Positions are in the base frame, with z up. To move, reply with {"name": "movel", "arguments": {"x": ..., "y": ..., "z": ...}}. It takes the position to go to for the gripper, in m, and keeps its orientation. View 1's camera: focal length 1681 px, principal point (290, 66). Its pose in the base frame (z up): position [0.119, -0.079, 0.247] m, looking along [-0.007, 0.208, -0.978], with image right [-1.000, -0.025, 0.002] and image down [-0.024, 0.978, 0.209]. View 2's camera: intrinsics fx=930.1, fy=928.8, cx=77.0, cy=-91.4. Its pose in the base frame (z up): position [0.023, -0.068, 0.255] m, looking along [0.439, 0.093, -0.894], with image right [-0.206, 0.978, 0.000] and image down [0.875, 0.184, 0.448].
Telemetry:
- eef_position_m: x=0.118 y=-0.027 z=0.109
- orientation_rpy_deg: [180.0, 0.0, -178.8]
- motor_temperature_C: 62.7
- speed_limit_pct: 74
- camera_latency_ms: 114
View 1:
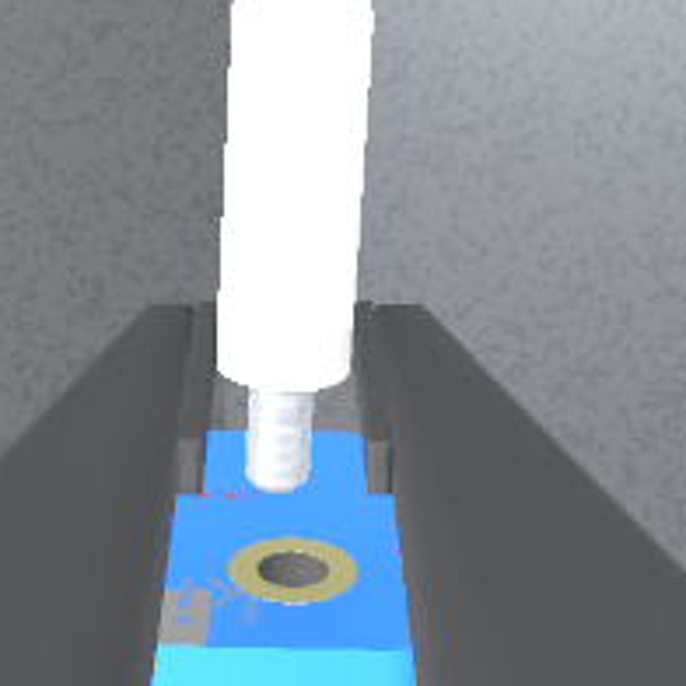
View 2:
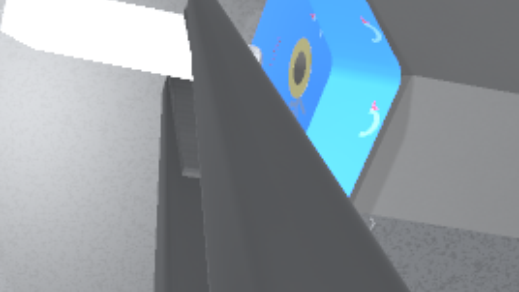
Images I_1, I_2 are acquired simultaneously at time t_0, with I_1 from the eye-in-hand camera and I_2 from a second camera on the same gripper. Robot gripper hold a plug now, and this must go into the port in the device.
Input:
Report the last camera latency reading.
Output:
114 ms
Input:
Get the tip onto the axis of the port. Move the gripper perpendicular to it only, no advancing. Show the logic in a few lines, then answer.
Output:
Now at x=0.118 y=-0.027 z=0.109
Move by x=-0.002 y=0.000 z=0.002
x: 0.118 - 0.002 = 0.116
y: -0.027 + 0.000 = -0.027
z: 0.109 + 0.002 = 0.111
Answer: {"name": "movel", "arguments": {"x": 0.116, "y": -0.027, "z": 0.111}}
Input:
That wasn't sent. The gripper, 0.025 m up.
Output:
{"name": "movel", "arguments": {"x": 0.118, "y": -0.027, "z": 0.134}}
